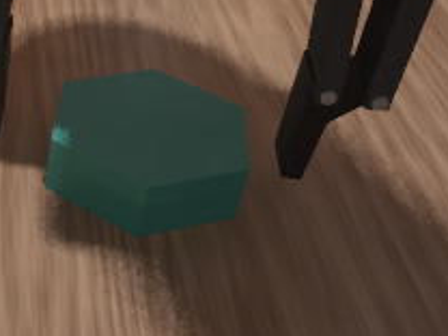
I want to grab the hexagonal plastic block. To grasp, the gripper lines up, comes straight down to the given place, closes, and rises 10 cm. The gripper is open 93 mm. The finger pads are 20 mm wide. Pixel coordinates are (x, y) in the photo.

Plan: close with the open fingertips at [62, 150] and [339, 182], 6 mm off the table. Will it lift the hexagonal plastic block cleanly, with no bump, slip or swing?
No
